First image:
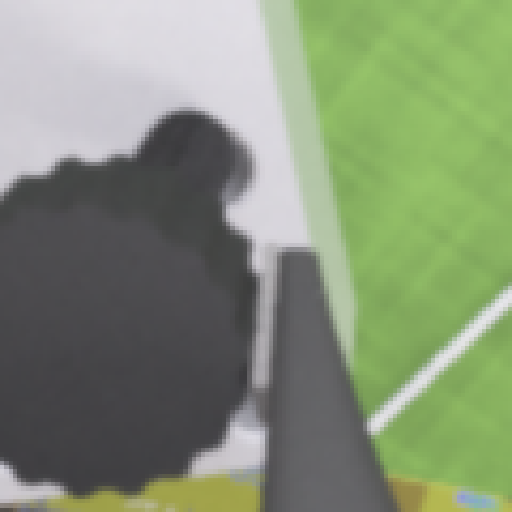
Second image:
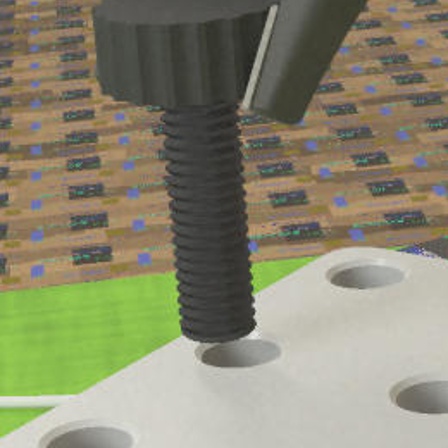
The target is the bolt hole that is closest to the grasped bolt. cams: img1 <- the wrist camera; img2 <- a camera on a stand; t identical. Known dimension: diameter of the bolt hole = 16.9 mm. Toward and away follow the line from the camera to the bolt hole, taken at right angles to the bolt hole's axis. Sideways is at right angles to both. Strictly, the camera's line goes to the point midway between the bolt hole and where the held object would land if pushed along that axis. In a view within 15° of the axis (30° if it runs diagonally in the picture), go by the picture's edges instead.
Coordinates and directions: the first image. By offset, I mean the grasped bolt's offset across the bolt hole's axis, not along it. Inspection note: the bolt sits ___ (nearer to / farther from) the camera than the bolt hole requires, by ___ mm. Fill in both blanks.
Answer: Nearer to, 5 mm

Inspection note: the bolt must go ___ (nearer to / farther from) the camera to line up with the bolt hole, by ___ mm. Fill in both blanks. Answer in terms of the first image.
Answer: Farther from, 5 mm

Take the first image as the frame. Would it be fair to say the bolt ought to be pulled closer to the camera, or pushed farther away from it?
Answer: pushed

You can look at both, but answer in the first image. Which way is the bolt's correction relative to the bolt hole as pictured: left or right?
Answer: Right

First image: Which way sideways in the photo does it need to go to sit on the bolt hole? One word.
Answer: right

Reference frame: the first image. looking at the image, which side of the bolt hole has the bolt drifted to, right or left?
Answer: left
